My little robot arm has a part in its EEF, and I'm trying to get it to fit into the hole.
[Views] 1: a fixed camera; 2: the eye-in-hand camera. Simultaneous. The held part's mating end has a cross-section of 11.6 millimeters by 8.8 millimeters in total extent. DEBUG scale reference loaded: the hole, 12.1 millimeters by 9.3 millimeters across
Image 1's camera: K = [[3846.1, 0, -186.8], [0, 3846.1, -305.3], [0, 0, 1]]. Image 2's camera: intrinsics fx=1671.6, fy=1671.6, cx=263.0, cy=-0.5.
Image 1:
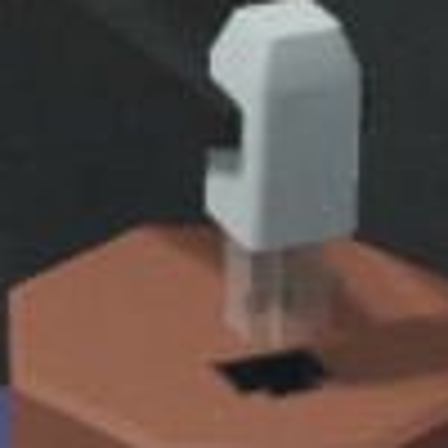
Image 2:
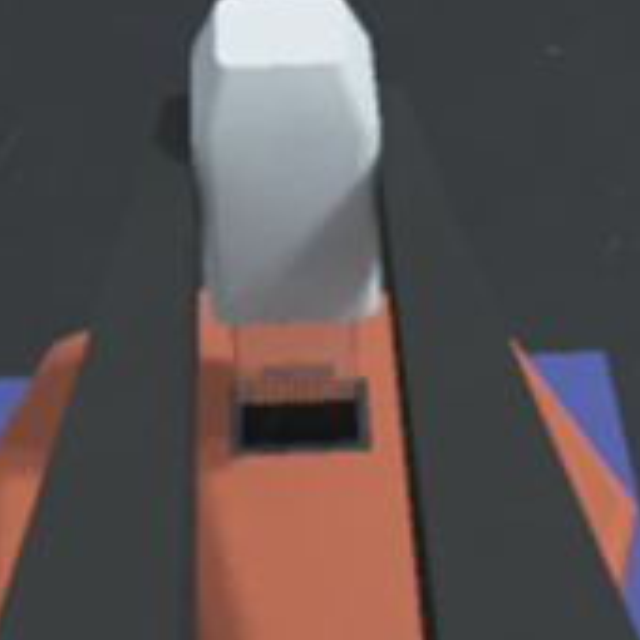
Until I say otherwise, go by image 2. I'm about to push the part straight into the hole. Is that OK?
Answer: Yes. It's lined up and straight, so push it straight in.
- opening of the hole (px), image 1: [273, 370]
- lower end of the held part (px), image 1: [276, 327]
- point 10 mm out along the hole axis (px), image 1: [276, 301]
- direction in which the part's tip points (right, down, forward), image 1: [0.01, 0.94, 0.33]
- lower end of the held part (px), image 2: [295, 376]
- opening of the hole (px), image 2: [299, 416]
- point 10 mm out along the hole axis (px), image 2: [296, 350]
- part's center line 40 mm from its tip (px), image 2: [281, 61]
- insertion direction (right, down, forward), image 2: [0.04, 0.80, 0.60]
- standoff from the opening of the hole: 0.62 cm
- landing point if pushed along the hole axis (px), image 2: [297, 416]
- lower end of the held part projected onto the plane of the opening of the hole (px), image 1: [275, 370]
